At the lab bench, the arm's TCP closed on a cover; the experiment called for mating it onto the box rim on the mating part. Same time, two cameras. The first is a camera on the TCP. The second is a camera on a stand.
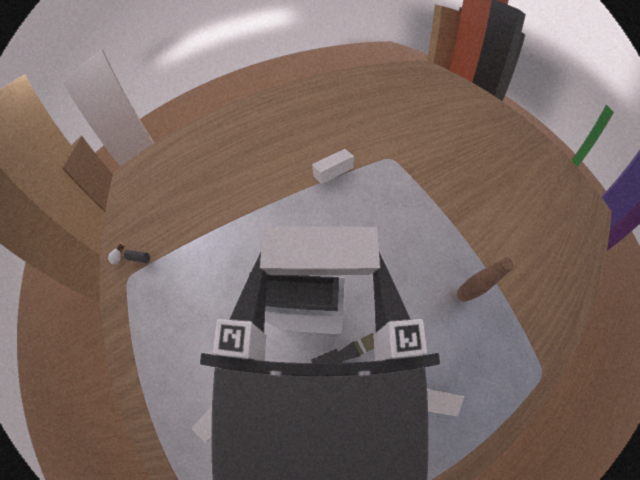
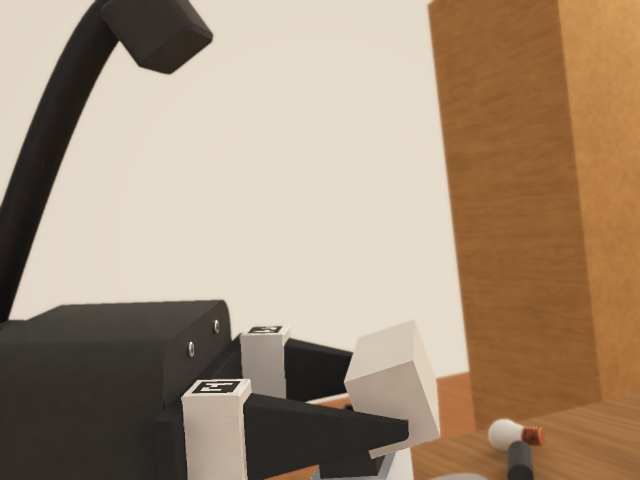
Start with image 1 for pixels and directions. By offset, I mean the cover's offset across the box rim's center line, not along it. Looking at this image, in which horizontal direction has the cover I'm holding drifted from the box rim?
To the right.
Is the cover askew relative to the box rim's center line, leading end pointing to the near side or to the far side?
Far side
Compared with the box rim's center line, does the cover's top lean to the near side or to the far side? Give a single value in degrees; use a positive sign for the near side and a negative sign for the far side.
13
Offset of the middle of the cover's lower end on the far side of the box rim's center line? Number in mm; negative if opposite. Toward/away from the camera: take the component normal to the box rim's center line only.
11.5
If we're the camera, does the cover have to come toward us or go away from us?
toward us
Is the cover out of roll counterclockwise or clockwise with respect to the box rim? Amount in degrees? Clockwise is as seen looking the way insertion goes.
Counterclockwise, 4 degrees
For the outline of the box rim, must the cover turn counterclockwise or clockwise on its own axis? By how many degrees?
Clockwise, 4 degrees
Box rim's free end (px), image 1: [290, 289]
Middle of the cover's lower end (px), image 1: [319, 257]
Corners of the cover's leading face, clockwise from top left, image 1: [272, 240], [367, 240], [369, 274], [270, 274]
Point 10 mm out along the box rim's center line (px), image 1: [287, 284]
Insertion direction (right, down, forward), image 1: [0.07, 0.49, 0.87]
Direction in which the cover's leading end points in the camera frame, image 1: [0.00, 0.29, 0.96]
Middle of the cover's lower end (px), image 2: [407, 417]
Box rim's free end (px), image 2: [358, 421]
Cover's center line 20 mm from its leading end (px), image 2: [387, 361]
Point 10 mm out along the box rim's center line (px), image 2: [354, 393]
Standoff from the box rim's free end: 4.5 mm
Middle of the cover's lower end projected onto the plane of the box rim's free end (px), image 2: [408, 430]
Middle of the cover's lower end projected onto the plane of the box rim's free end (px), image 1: [320, 260]
